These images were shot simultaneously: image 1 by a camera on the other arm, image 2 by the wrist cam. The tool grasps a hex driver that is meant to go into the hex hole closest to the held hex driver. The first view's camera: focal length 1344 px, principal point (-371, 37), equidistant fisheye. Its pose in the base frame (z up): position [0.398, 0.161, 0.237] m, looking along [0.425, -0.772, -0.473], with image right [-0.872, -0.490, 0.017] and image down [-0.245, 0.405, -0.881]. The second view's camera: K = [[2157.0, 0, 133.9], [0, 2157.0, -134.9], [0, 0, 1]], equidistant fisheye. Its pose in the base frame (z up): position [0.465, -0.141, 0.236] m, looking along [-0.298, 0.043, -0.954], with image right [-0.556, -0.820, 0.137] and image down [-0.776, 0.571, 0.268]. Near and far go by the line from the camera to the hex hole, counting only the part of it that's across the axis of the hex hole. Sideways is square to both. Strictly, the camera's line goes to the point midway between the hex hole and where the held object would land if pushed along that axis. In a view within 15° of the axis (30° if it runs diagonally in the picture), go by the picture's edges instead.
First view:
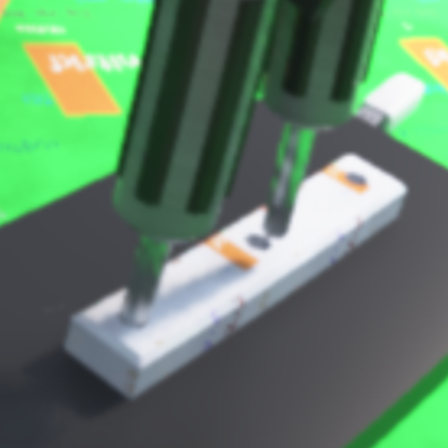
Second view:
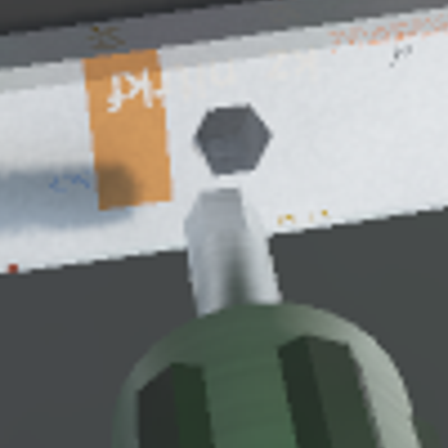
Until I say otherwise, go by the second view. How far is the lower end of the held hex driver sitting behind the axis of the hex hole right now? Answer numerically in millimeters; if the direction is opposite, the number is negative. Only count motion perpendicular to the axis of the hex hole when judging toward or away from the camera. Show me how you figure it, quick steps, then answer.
The second view: tip at (221, 217), hex hole at (231, 140)
The first view: tip at (274, 231), hex hole at (258, 242)
Let g be the gap along the axis, d the offset away from the second view's camera, and s the offset to the right in the second view
s ≈ -3.6 mm
In the second view it looks 6.0 mm out along the axis: 0.43 g + 0.9 d + 0.02 s = 6.0
In the first view it looks 3.5 mm out along the axis: 0.84 g - 0.08 d + 0.53 s = 3.5
Solving: g = 6.8 mm, d = 3.5 mm
=> +3.5
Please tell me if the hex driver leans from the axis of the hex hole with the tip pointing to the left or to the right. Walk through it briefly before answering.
Tip at (221, 217)
30 mm back along its center line: (251, 380)
If it were straight, that would be at (288, 376)
The difference has a component of 35.0 px to the left
At about 12.81 px/mm, that's 35.0 / 12.81 = 2.7 mm
Its rear end leans asin(2.7 / 30) = 5° that way, so its tip points to the right
=> right
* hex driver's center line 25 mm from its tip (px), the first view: (296, 146)
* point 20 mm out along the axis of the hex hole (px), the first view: (279, 173)
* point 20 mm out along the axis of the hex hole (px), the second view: (273, 231)
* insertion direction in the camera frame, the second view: [-0.14, -0.27, 0.95]
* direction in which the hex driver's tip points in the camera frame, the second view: [-0.04, -0.27, 0.96]
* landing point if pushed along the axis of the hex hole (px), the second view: (209, 187)
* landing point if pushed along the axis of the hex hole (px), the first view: (266, 254)
